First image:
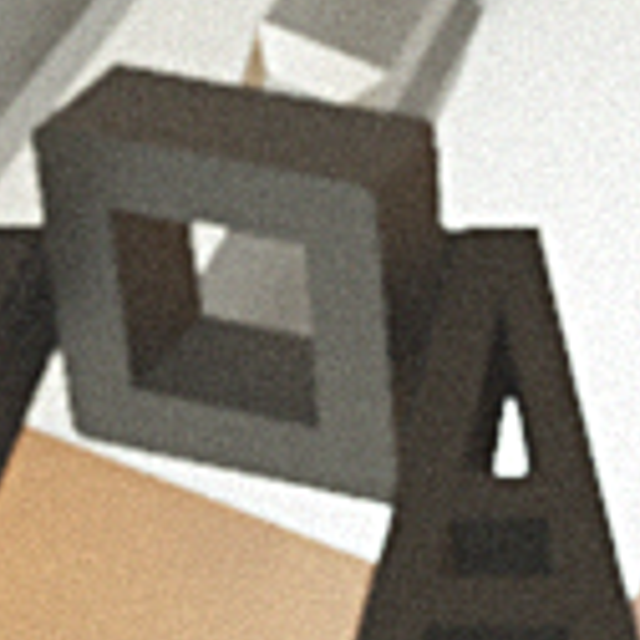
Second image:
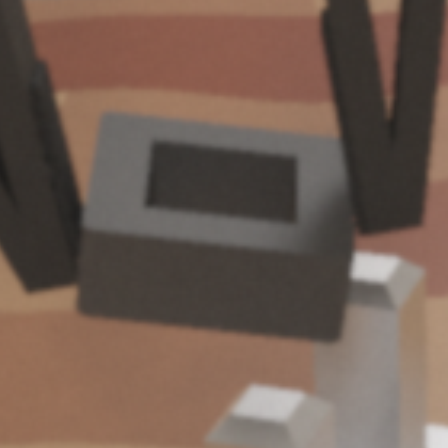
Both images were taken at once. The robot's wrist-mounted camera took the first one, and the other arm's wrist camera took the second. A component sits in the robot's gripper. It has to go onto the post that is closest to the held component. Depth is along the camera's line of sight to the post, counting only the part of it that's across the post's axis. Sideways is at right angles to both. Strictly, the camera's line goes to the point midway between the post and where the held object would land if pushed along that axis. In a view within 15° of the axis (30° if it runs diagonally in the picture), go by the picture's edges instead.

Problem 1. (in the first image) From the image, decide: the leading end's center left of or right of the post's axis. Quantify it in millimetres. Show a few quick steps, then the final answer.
Leading end at [286, 245], post at [295, 118]
Gap along the axis ≈ 12.9 mm
Pushed straight on, it lands at [357, 123]
Its miss has a component of 55.4 px right
Scale that way ≈ 16.66 px/mm
Offset = 55.4 / 16.66 = 3.3 mm
Answer: 3.3 mm right
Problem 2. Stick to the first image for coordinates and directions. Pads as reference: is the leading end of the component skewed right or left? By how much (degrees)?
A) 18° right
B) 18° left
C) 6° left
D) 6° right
A
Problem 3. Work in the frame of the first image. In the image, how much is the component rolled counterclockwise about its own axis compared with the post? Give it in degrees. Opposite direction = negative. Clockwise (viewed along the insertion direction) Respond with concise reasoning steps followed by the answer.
Across its leading end, its midline runs from [126, 213] to [451, 278]
Matched to the post, that would run from [130, 160] to [444, 330]
So it's rolled about 21° counterclockwise
Answer: +21
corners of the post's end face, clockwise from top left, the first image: [268, 73], [342, 102], [322, 162], [249, 133]
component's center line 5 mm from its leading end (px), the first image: [240, 292]
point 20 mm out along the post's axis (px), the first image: [174, 313]
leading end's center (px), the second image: [212, 266]
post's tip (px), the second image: [268, 403]
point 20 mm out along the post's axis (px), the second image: [255, 183]
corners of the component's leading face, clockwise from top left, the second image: [94, 193], [336, 221], [341, 347], [73, 317]
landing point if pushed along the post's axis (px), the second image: [222, 404]
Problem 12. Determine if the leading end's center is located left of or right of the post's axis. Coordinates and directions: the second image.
left
